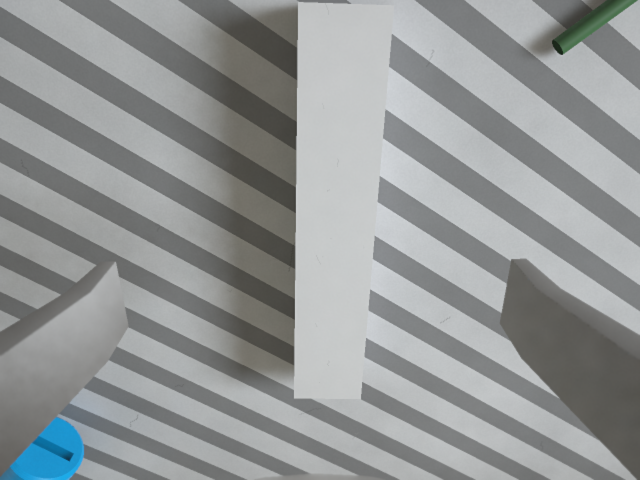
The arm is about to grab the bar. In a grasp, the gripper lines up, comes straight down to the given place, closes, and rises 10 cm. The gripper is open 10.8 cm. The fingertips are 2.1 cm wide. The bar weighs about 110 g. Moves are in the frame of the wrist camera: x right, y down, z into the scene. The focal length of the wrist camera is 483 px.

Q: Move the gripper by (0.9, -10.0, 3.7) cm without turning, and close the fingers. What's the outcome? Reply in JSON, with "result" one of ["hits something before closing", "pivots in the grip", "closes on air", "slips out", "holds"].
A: {"result": "holds"}

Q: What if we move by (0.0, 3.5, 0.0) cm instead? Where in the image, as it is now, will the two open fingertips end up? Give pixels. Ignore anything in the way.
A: (122, 420) and (505, 416)

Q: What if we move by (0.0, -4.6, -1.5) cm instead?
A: (98, 119) and (527, 117)

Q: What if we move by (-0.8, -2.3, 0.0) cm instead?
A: (93, 213) and (476, 211)
